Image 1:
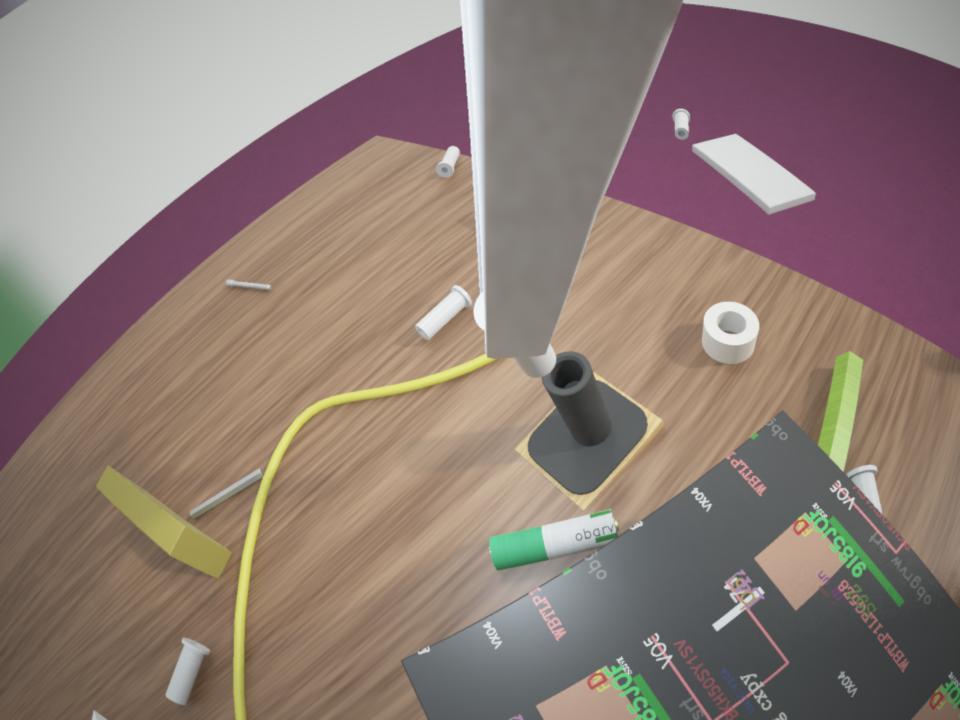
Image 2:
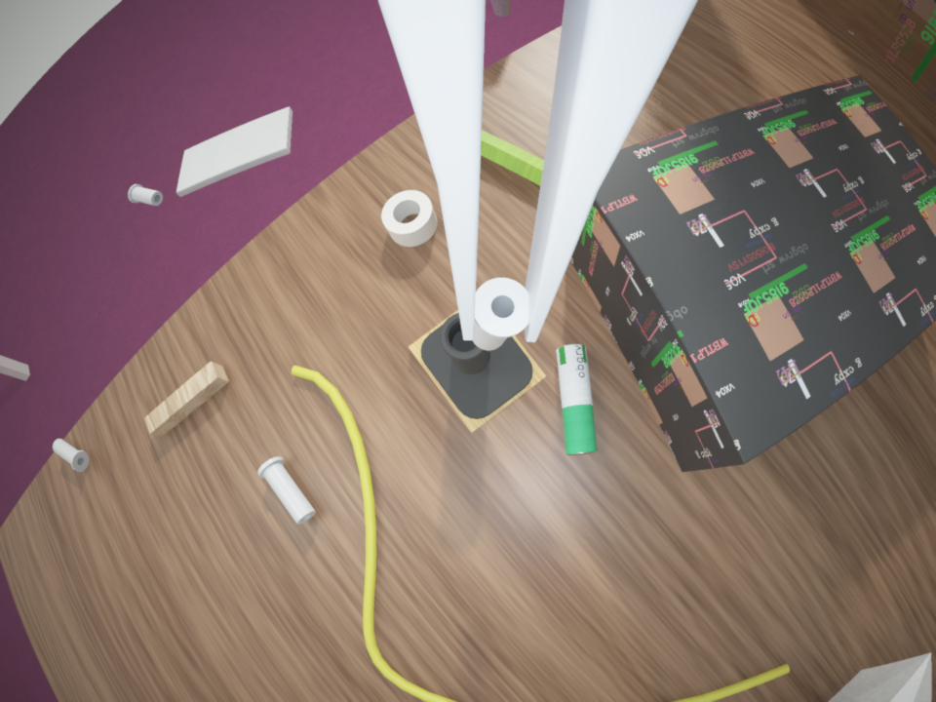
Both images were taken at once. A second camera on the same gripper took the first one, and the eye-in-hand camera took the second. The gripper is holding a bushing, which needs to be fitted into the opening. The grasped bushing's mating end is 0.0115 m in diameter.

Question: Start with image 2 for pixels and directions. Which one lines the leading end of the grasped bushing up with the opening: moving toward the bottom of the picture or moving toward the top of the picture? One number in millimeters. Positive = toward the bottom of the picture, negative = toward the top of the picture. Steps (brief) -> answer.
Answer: Tip at x=488, y=332, opening at x=463, y=335
Gap along the axis ≈ 26.1 mm
Pushed straight in, it lands at x=489, y=346
Its miss has a component of 11.4 px toward the bottom of the picture
Scale that way ≈ 2.6 px/mm
Offset = 11.4 / 2.6 = 4.4 mm
Answer: -4.4

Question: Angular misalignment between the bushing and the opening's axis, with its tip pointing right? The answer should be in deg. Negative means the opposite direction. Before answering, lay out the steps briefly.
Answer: Tip at x=488, y=332
30 mm back along its center line: x=500, y=310
If it were straight, that would be at x=486, y=310
The difference has a component of 14.5 px right
At about 3.8 px/mm, that's 14.5 / 3.8 = 3.8 mm
Its tail end leans asin(3.8 / 30) = 7° that way, so its tip points left
Answer: -7
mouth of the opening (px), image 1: x=565, y=372
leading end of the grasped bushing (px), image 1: x=538, y=360
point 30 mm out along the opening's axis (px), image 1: x=543, y=325
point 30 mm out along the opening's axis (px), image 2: x=457, y=317
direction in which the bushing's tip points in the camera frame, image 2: [-0.06, 0.16, 0.99]
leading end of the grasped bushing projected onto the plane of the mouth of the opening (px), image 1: x=558, y=398
